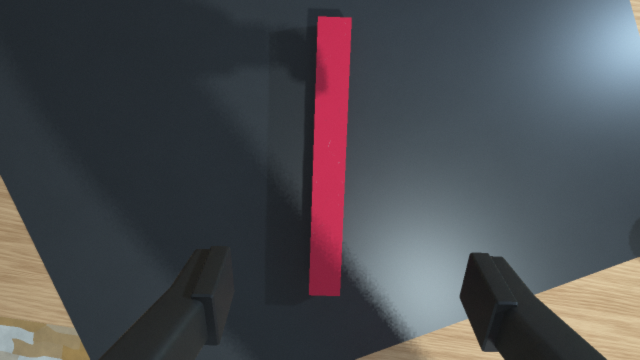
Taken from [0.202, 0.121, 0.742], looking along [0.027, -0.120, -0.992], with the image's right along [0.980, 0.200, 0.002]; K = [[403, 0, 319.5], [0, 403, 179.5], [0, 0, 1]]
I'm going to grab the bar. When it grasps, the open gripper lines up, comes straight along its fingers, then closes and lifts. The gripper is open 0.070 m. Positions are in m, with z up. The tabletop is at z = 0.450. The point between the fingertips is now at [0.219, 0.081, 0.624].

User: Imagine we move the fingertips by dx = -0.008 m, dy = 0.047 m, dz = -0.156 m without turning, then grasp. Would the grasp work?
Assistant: Yes.

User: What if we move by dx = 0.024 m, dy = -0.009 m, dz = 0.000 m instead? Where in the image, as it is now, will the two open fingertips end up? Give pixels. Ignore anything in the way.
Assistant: [304, 313] and [532, 318]

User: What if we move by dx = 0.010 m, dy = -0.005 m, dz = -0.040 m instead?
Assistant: [276, 253] and [450, 257]

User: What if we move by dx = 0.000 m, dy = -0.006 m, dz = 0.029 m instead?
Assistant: [201, 339] and [501, 346]
